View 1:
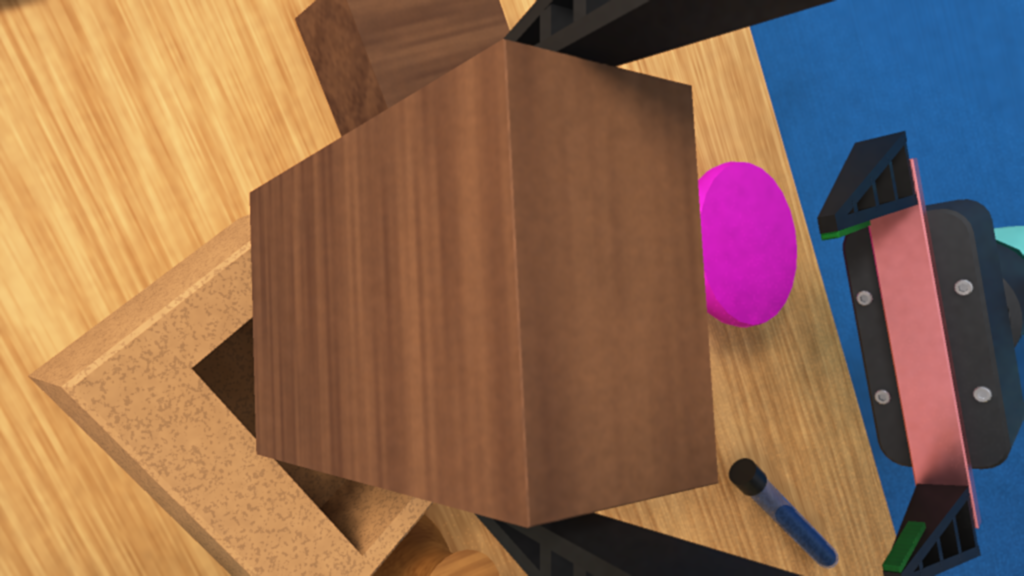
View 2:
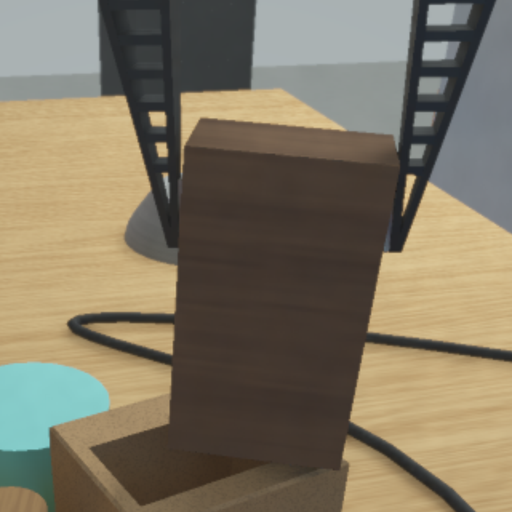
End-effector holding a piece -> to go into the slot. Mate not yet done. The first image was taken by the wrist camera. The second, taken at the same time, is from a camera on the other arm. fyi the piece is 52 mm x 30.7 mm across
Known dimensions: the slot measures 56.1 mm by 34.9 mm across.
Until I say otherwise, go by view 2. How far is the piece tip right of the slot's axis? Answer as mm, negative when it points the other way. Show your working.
Leading end at (256, 433), slot at (192, 450)
Gap along the axis ≈ 5.2 mm
Pushed straight in, it lands at (255, 447)
Its miss has a component of 62.6 px right
Scale that way ≈ 3.16 px/mm
Offset = 62.6 / 3.16 = 19.8 mm
Final answer: 19.8

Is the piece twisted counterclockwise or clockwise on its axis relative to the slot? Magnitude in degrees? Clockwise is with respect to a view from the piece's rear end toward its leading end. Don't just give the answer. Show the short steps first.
Across its leading end, its midline runs from (175, 423) to (339, 443)
Matched to the slot, that would run from (185, 453) to (321, 415)
So it's rolled about 39° clockwise
Final answer: clockwise, 39°

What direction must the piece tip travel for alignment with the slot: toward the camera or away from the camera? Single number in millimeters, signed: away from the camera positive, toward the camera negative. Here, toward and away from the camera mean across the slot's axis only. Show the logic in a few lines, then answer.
View 2: leading end at (256, 433), slot at (192, 450)
View 1: leading end at (326, 320), slot at (341, 409)
Let g be the gap along the axis, d the offset away from view 2's camera, and s the offset to the right in view 2
s ≈ 19.8 mm
In view 2 it looks 6.1 mm out along the axis: 0.83 g + 0.56 d - 0.02 s = 6.1
In view 1 it looks -6.7 mm out along the axis: 0.43 g - 0.86 d - 0.28 s = -6.7
Solving: g = 5.2 mm, d = 3.9 mm
Final answer: -3.9

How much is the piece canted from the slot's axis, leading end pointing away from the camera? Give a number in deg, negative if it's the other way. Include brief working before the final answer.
If it were straight, the piece would be seen about 57° from end-on
It's seen about 58° from end-on
Its rear end leans 58 - 57 = 1° away from the camera, so its leading end points toward the camera
Final answer: -1

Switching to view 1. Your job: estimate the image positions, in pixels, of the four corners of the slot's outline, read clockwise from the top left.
(191, 368), (320, 259), (461, 441), (362, 556)

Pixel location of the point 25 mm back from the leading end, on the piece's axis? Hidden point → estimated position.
(379, 312)

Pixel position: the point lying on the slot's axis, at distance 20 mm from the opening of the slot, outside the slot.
(385, 415)

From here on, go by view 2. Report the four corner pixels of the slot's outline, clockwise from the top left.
(88, 447), (236, 403), (297, 453), (140, 506)

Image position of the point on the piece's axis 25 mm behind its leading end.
(265, 362)

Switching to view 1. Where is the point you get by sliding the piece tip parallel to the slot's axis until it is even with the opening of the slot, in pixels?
(316, 320)

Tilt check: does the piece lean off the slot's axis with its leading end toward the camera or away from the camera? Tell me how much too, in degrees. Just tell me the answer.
away, 1°

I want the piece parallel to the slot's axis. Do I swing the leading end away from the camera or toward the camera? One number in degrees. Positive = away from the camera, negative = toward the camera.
-1
